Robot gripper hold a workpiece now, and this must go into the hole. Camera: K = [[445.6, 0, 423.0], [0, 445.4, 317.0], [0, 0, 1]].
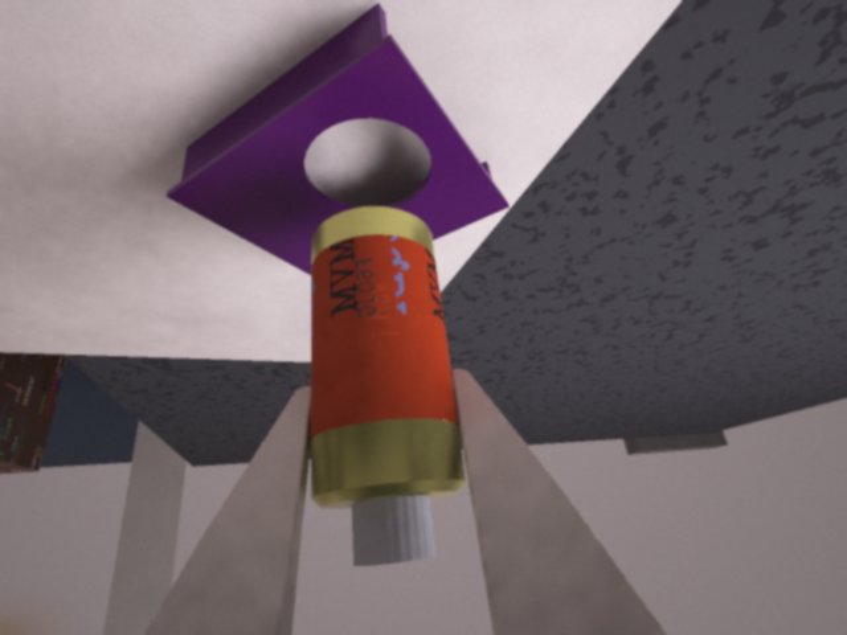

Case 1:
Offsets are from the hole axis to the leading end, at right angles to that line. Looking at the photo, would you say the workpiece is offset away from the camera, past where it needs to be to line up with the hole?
Yes
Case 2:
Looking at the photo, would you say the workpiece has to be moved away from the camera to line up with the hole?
No
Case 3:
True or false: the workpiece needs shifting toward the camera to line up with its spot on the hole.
True
